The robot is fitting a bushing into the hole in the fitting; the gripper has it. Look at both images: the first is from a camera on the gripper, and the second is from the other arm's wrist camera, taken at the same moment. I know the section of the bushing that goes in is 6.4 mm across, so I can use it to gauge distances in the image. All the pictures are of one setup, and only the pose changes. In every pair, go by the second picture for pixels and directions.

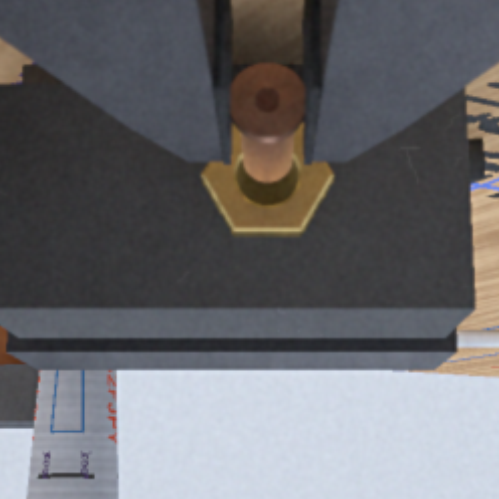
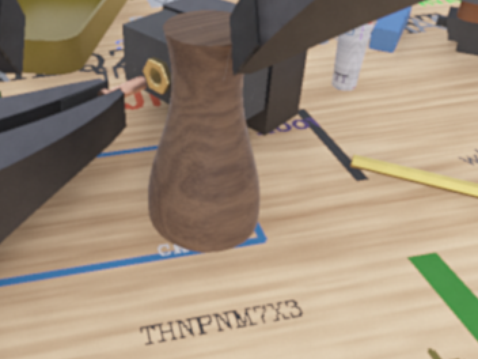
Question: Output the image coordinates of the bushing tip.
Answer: [142, 82]

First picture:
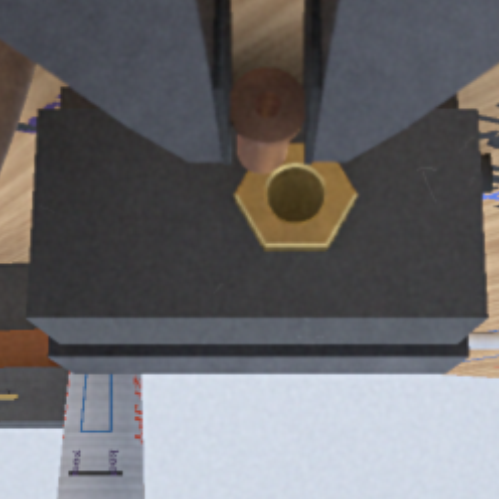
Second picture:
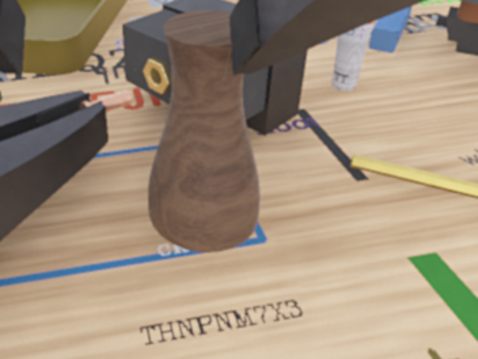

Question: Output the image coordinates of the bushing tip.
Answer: [127, 97]

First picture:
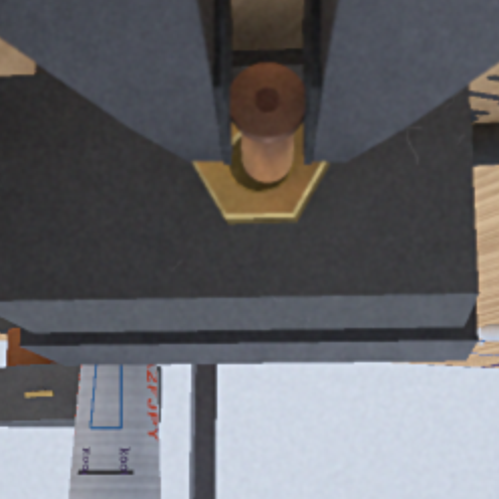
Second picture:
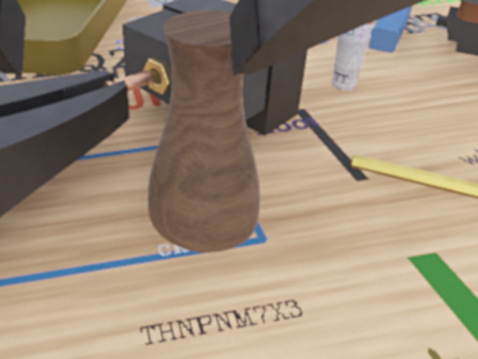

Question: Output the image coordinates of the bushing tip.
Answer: [148, 76]

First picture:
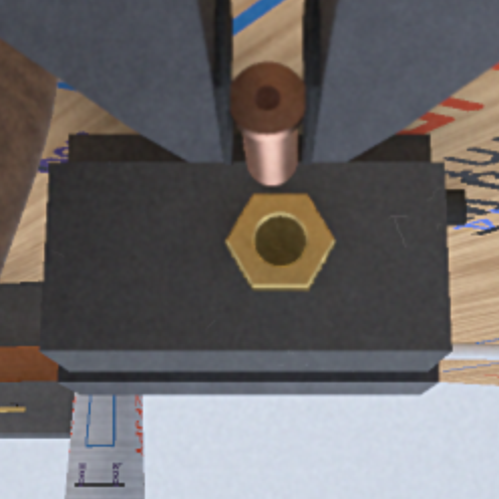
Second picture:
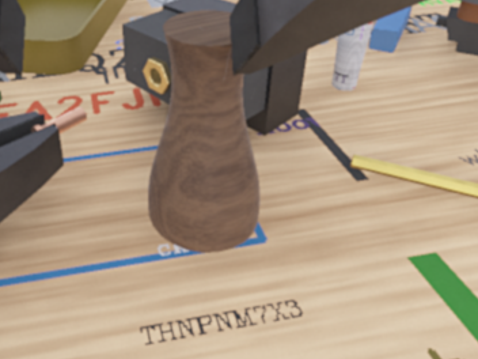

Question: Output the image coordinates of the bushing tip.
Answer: [82, 113]

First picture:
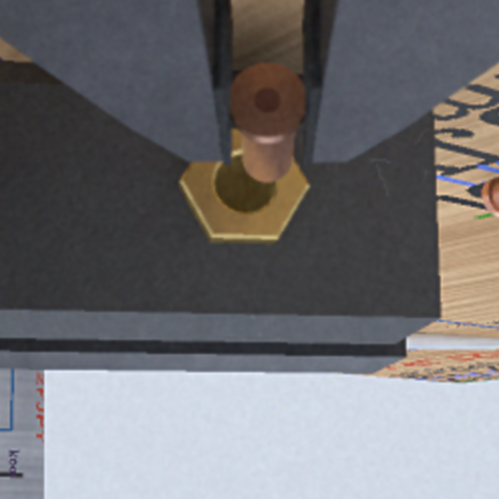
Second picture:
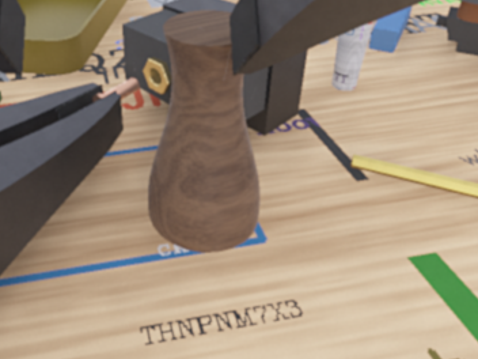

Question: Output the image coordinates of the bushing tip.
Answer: [134, 84]

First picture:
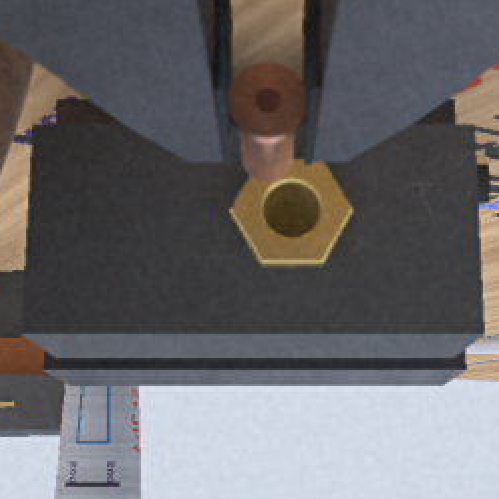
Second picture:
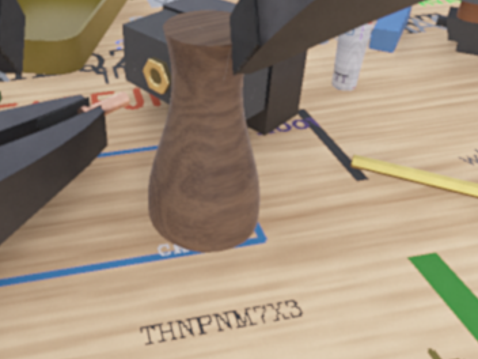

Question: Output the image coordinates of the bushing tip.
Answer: [125, 98]
